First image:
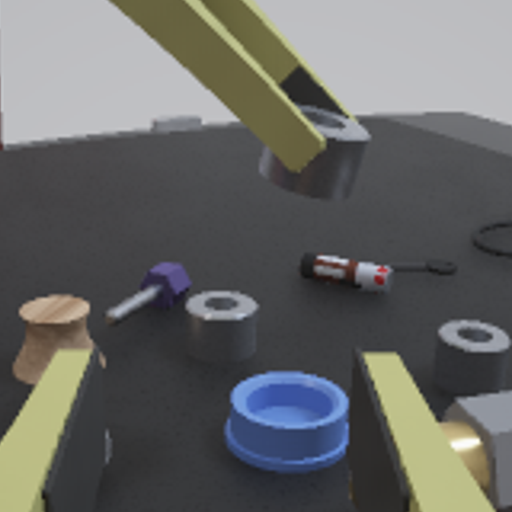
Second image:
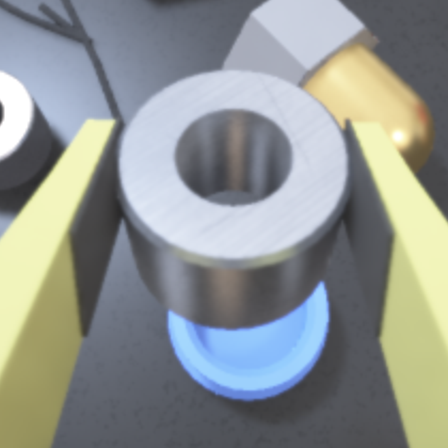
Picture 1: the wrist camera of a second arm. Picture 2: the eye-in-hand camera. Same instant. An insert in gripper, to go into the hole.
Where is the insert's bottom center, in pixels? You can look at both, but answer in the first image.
(305, 180)
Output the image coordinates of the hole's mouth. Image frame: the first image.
(289, 398)
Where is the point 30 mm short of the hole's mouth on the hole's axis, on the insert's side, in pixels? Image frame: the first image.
(294, 323)
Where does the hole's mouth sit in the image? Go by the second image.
(249, 307)
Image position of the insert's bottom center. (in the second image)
(232, 232)
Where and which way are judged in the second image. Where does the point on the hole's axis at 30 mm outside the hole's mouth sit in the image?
(253, 287)
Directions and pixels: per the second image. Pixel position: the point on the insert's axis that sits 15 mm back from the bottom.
(233, 182)
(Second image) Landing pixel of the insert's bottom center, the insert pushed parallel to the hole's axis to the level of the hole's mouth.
(232, 308)
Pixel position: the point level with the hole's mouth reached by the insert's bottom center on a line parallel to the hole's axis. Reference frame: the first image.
(293, 392)
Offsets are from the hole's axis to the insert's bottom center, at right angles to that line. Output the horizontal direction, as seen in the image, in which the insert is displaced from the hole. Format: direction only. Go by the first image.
right
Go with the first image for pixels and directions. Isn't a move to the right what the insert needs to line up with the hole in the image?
No
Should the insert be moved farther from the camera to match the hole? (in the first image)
No
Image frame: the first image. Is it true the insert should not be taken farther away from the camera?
Yes
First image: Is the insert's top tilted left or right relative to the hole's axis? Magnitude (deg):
12.5° right
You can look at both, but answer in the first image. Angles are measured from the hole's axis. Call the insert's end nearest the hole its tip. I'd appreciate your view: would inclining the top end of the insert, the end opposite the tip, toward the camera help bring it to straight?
No
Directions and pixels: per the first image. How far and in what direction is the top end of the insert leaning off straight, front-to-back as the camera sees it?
4.6° toward the camera
